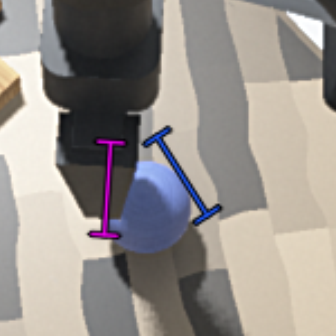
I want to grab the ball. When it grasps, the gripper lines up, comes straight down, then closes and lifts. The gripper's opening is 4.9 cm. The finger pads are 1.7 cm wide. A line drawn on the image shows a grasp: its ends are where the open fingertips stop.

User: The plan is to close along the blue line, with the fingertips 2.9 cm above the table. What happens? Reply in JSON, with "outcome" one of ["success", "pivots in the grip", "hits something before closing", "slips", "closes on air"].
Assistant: {"outcome": "slips"}
